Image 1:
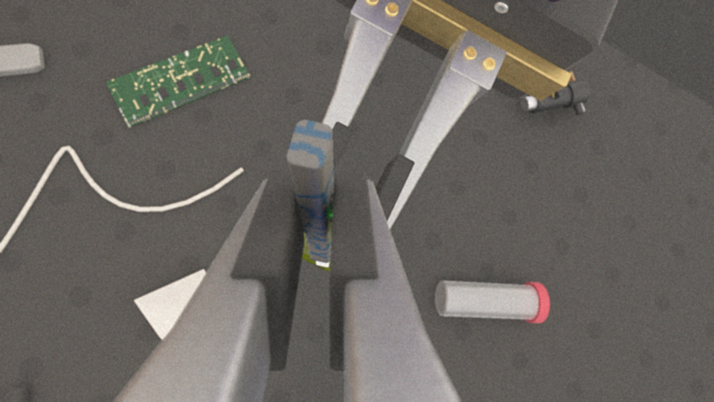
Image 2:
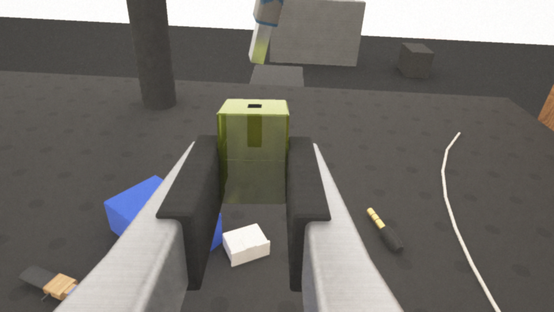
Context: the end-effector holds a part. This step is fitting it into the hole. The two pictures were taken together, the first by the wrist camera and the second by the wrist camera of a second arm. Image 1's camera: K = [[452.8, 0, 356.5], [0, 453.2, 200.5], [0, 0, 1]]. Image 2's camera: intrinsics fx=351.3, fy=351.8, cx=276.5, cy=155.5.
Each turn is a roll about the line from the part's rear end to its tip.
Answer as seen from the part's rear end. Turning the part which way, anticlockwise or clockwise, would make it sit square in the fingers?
Anticlockwise
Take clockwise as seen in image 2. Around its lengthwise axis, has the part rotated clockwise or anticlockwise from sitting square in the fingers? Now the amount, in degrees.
13 deg clockwise
